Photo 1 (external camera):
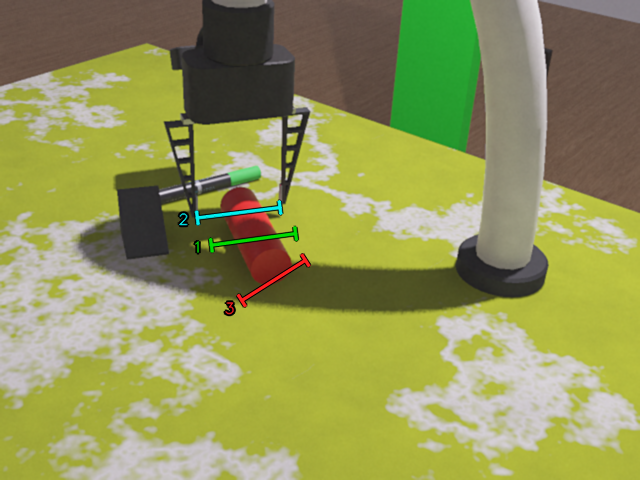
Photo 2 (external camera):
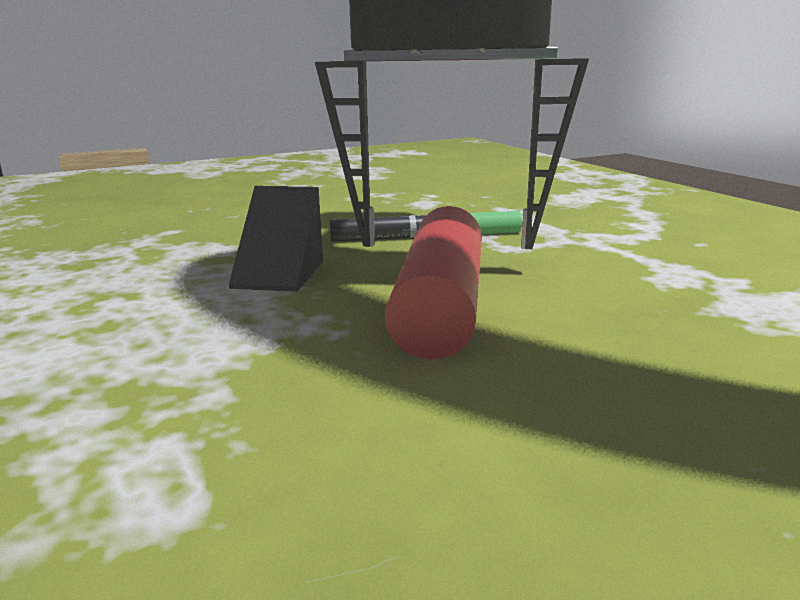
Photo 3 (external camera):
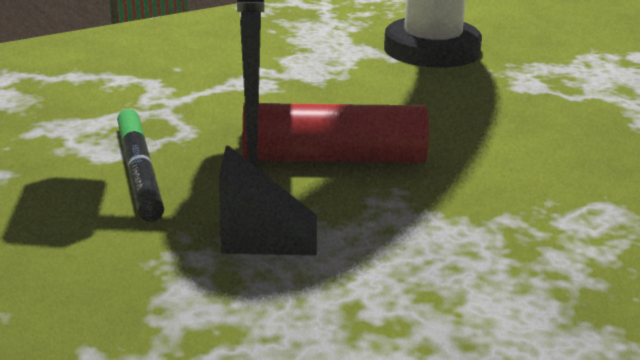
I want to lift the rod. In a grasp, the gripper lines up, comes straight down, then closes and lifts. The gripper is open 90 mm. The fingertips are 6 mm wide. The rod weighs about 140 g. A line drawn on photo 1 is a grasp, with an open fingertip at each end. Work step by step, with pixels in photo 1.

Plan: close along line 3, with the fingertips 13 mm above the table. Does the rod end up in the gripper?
Open fingertips: [241, 300] and [305, 260]
Way in: clear.
The fingers overlap it by 22 mm from their tips.
They only catch its edge, so the first finger pushes it aside.
Answer: No
